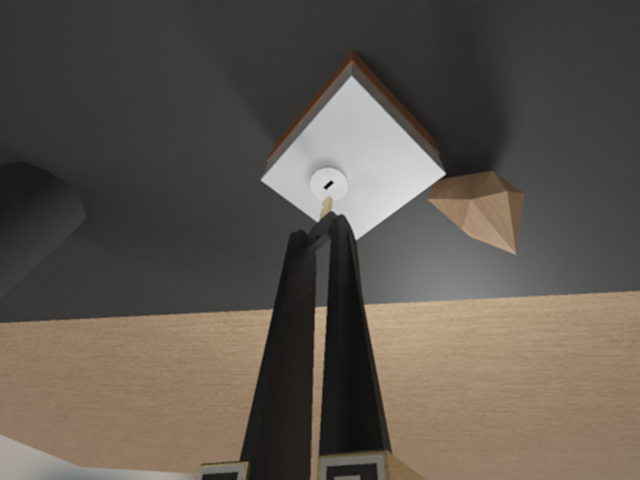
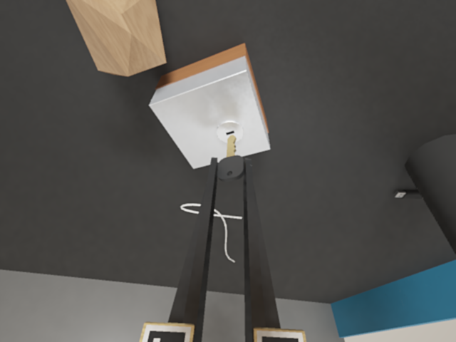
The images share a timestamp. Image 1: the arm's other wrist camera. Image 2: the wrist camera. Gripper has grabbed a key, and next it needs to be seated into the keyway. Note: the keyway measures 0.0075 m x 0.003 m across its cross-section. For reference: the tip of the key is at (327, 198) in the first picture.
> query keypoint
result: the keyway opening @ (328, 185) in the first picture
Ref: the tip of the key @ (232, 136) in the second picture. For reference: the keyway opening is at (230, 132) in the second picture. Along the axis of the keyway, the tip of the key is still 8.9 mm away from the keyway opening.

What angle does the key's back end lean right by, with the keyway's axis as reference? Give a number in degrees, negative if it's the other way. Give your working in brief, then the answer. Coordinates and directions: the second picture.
Tip at (232, 136)
30 mm back along its center line: (231, 164)
If it were straight, that would be at (232, 162)
The difference has a component of 1.1 px left
At about 1.38 px/mm, that's 1.1 / 1.38 = 0.8 mm
Its back end leans asin(0.8 / 30) = 2° that way, so its tip points right
Answer: -2
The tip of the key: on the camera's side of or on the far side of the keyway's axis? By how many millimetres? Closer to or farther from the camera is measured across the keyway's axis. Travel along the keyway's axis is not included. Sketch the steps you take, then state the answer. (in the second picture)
The second picture: tip at (232, 136), keyway at (230, 132)
The first picture: tip at (327, 198), keyway at (328, 185)
Let g be the gap along the axis, d the offset away from the second picture's camera, and s the offset to the right in the second picture
s ≈ 1.8 mm
In the second picture it looks 2.5 mm out along the axis: 0.61 g + 0.8 d - 0.01 s = 2.5
In the first picture it looks 8.1 mm out along the axis: 0.52 g - 0.71 d + 0.47 s = 8.1
Solving: g = 8.9 mm, d = -3.7 mm
Answer: 3.7 mm to the camera's side
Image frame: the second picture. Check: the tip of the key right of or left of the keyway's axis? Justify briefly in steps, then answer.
Tip at (232, 136), keyway at (230, 132)
Gap along the axis ≈ 8.9 mm
Pushed straight in, it lands at (232, 129)
Its miss has a component of 2.2 px right
Scale that way ≈ 1.18 px/mm
Offset = 2.2 / 1.18 = 1.9 mm
Answer: Right
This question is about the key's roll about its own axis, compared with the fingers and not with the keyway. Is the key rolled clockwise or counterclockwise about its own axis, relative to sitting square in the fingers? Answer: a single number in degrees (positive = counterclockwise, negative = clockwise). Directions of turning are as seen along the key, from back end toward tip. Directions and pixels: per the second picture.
22
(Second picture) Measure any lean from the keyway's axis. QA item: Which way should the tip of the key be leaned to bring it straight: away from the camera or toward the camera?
The tip should be leaned 5° away from the camera.
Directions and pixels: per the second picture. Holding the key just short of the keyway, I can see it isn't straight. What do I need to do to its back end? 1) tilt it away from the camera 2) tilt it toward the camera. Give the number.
2
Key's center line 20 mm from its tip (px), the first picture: (324, 216)
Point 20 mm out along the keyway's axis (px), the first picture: (326, 203)
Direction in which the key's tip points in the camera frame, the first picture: [0.10, -0.59, 0.80]
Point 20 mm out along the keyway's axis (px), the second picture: (229, 148)
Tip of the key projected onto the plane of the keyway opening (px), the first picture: (328, 190)
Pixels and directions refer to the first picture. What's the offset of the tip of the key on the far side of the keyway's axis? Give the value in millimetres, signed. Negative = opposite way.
4.0
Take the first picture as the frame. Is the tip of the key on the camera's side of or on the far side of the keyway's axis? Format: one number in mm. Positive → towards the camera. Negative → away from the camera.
-4.0
